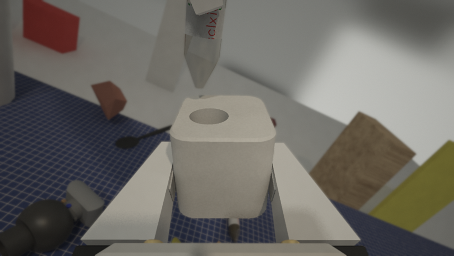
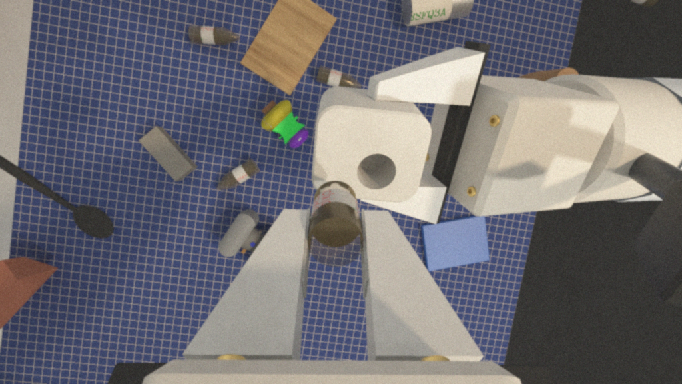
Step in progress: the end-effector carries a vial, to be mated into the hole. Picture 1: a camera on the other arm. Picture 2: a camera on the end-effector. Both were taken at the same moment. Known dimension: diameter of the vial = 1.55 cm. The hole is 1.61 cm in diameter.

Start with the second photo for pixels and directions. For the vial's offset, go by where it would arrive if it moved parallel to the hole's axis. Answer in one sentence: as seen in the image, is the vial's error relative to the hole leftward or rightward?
Its error is leftward.

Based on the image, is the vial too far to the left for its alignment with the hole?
Yes

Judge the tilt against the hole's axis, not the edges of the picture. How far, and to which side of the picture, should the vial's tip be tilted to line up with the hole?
1.6° to the right

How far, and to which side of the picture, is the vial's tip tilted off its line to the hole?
1.6° to the left

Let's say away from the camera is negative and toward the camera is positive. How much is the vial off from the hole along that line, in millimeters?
-1.6 mm

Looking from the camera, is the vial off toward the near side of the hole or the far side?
Far side

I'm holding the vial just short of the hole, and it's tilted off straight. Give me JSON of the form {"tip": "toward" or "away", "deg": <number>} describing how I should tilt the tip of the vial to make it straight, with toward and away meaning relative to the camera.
{"tip": "toward", "deg": 6.9}
